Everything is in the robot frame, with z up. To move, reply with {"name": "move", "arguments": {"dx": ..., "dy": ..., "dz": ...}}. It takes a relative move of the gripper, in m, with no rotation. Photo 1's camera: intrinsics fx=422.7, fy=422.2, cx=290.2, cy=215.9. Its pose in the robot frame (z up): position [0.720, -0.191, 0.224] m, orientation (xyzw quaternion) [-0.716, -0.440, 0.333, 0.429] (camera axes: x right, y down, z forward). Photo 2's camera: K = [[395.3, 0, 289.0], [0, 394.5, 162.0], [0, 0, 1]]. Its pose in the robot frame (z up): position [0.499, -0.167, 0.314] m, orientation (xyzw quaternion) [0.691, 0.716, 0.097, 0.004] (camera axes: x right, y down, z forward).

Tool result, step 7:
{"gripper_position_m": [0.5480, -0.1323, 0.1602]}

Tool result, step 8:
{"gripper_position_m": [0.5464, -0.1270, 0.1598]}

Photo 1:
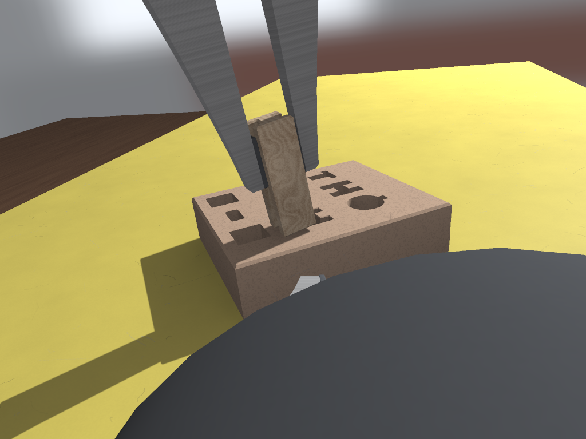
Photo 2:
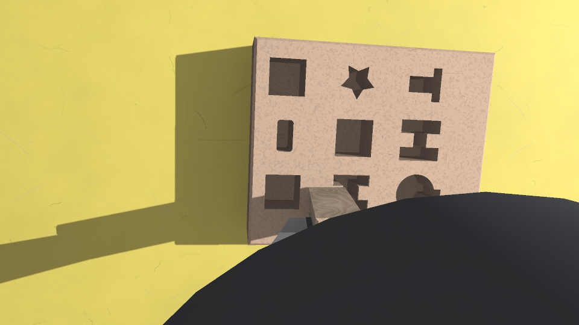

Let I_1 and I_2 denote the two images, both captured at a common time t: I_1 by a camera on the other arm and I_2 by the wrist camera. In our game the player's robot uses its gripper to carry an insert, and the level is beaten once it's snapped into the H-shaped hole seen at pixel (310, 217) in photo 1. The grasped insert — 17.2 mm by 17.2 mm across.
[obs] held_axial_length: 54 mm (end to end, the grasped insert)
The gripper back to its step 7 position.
{"name": "move", "arguments": {"dx": 0.0016, "dy": -0.0053, "dz": 0.0004}}

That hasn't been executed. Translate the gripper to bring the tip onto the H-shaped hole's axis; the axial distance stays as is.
{"name": "move", "arguments": {"dx": -0.0054, "dy": 0.0119, "dz": 0.0000}}

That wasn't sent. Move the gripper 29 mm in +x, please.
{"name": "move", "arguments": {"dx": 0.0290, "dy": 0.0000, "dz": 0.0000}}
